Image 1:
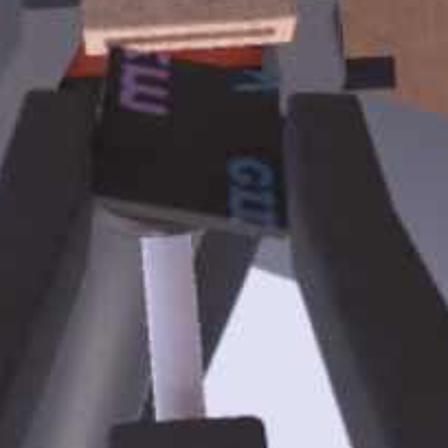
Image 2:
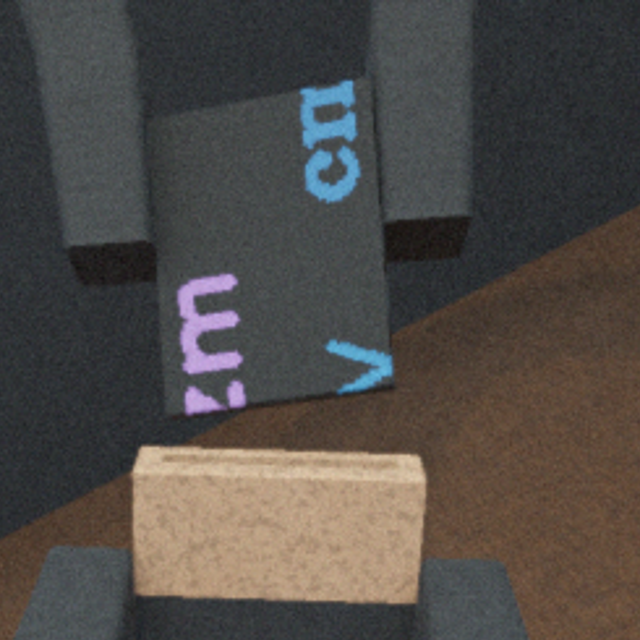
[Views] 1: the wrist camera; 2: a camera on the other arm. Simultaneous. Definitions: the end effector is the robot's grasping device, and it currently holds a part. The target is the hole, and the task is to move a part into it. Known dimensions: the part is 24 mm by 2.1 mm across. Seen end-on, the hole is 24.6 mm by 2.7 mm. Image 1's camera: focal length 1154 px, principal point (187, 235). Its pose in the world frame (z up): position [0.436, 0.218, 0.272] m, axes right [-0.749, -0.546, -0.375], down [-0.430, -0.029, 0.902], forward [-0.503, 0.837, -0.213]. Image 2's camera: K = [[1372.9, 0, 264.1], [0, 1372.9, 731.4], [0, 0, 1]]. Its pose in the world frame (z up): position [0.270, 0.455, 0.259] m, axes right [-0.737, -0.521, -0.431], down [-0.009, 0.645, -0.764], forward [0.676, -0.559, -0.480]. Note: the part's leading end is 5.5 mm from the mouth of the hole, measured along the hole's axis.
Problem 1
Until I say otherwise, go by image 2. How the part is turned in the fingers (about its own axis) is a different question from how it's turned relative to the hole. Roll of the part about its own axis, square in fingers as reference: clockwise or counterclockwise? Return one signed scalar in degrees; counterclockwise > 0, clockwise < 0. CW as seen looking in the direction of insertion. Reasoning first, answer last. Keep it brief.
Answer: Across its leading end, its midline runs from (169, 418) to (394, 387)
Square in the fingers, that would run from (164, 412) to (395, 394)
So it's rolled about 12° clockwise
=> -12

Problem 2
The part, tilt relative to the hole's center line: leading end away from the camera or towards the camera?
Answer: Towards

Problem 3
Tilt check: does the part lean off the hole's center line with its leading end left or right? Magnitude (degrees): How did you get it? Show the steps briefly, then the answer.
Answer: Leading end at (279, 403)
30 mm back along its center line: (259, 120)
If it were straight, that would be at (289, 84)
The difference has a component of 30.3 px left
At about 10.12 px/mm, that's 30.3 / 10.12 = 3.0 mm
Its rear end leans asin(3.0 / 30) = 6° that way, so its leading end points right
=> Right, 6°

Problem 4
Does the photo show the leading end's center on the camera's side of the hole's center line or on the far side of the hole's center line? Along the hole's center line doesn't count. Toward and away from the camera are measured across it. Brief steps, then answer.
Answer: Image 2: leading end at (279, 403), hole at (279, 461)
Image 1: leading end at (192, 65), hole at (190, 37)
Let g be the gap along the axis, d the offset away from image 2's camera, and s the offset to the right in image 2
s ≈ -0.2 mm
In image 2 it looks 5.9 mm out along the axis: 0.95 g + 0.31 d = 5.9
In image 1 it looks 3.9 mm out along the axis: 0.9 g - 0.43 d + 0.03 s = 3.9
Solving: g = 5.5 mm, d = 2.3 mm
=> Far side

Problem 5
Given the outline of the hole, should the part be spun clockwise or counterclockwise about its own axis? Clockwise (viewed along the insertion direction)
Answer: Counterclockwise
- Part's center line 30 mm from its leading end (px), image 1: (190, 207)
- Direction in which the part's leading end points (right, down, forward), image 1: [0.01, -0.67, 0.74]
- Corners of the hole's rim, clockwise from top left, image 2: (163, 454), (397, 461), (398, 469), (161, 462)
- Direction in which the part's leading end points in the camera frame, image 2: [0.07, 1.00, -0.04]
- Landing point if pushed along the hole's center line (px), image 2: (277, 454)
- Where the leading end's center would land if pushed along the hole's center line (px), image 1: (189, 30)
